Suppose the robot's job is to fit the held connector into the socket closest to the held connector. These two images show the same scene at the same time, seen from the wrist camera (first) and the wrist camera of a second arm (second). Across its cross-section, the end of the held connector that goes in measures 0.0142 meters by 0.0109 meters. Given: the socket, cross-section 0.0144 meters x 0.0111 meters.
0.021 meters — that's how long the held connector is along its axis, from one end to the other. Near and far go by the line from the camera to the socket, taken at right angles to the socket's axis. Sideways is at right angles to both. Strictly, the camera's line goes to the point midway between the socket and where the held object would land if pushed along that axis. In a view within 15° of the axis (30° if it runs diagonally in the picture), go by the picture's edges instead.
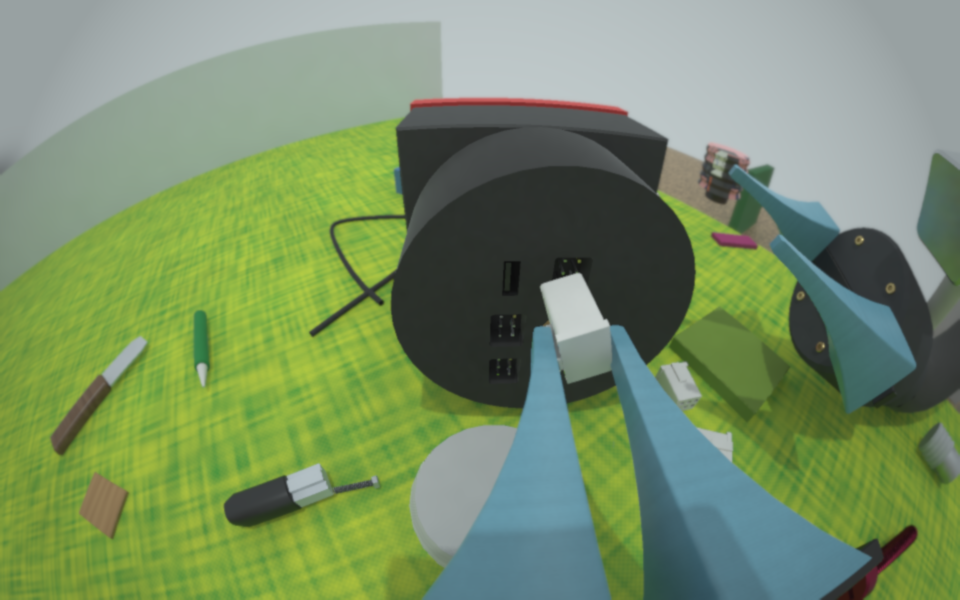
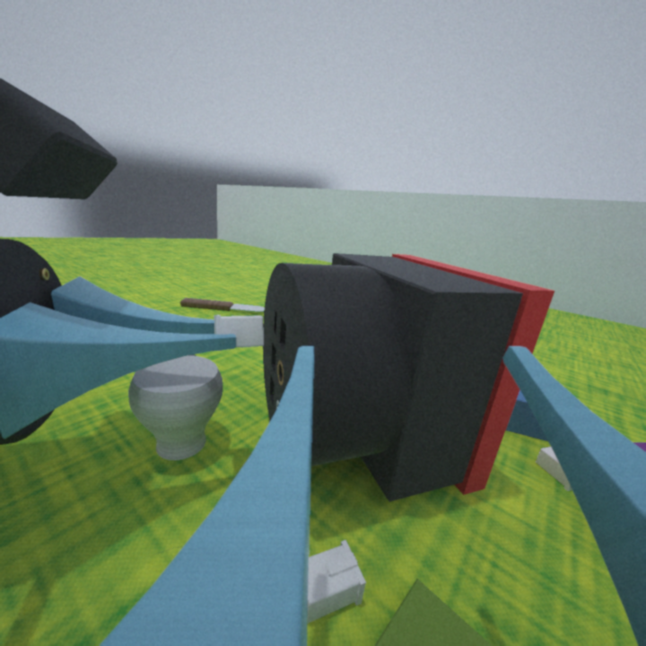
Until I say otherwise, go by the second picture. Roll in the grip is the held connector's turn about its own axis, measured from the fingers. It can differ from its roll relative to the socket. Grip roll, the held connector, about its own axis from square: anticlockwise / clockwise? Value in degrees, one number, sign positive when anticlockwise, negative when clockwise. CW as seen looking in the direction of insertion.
18
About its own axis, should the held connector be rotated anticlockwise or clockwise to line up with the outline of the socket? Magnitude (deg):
Clockwise, 18°
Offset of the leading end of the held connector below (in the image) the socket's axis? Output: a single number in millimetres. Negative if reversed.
-2.3
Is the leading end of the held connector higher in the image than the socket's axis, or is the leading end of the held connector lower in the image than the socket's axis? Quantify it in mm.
Higher, 2.3 mm
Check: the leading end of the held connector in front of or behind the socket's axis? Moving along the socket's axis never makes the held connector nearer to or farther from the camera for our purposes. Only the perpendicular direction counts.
Behind
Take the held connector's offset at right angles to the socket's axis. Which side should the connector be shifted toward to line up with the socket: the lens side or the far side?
the lens side
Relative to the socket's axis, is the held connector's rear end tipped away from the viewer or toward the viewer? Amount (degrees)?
Toward, 3°
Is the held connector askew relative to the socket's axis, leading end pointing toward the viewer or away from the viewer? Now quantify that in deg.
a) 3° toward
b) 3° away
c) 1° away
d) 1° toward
b
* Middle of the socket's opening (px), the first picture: [570, 278]
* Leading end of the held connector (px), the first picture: [564, 298]
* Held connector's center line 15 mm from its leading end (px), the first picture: [580, 338]
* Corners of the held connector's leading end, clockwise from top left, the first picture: [539, 284], [580, 271], [587, 311], [549, 322]
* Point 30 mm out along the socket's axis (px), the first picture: [599, 357]
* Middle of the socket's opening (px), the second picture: [282, 334]
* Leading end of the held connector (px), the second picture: [260, 330]
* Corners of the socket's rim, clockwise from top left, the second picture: [281, 316], [286, 324], [284, 353], [279, 343]
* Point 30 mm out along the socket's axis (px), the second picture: [217, 337]
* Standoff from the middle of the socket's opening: 9.9 mm
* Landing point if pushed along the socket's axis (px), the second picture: [280, 330]
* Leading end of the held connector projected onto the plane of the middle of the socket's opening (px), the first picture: [557, 276]
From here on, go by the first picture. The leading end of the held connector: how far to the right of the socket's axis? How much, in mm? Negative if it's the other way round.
-3.5
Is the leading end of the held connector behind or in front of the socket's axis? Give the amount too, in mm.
In front, 2.5 mm
